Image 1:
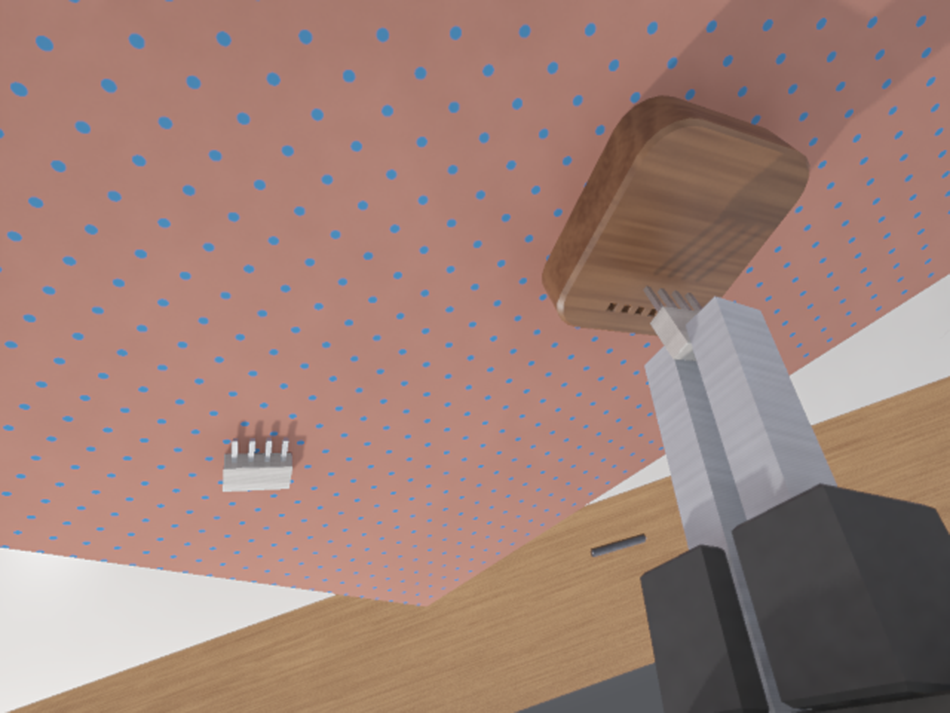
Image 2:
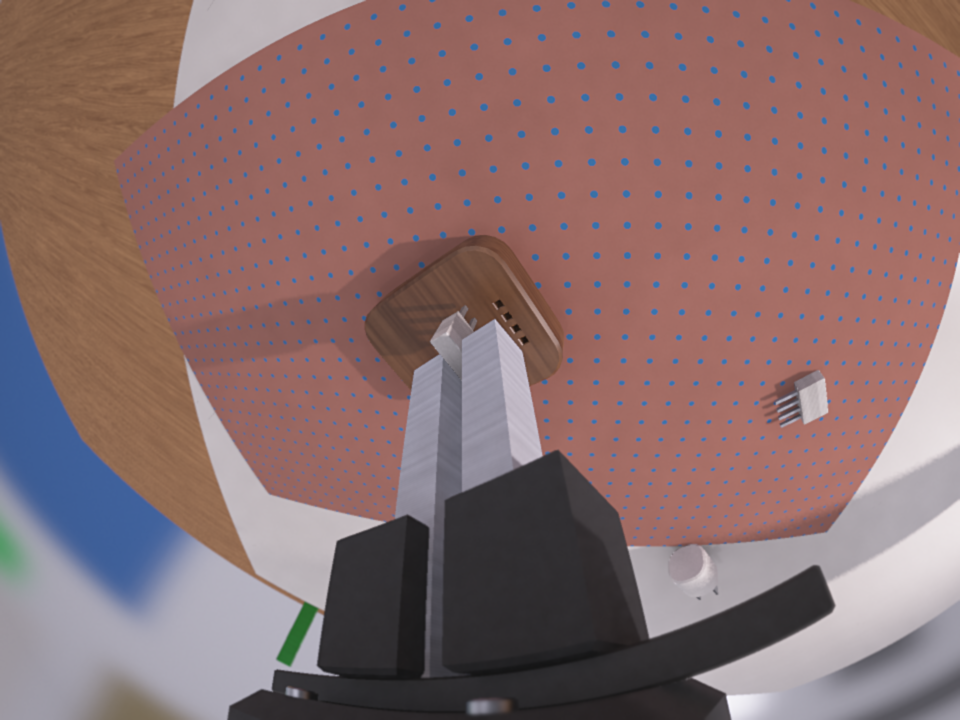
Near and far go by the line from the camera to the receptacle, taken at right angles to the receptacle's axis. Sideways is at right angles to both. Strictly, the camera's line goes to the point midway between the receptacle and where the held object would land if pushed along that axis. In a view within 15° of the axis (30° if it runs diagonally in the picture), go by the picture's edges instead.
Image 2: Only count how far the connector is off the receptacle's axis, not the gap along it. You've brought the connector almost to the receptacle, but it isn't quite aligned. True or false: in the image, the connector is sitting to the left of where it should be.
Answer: True
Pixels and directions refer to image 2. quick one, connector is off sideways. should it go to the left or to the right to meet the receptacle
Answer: to the right
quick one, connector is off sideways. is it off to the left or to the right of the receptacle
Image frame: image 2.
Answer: to the left
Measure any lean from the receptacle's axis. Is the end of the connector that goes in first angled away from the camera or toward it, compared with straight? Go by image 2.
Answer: away
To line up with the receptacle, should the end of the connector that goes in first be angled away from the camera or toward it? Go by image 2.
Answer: toward
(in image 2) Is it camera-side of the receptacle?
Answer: No.
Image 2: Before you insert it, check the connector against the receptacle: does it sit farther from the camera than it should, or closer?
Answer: Farther
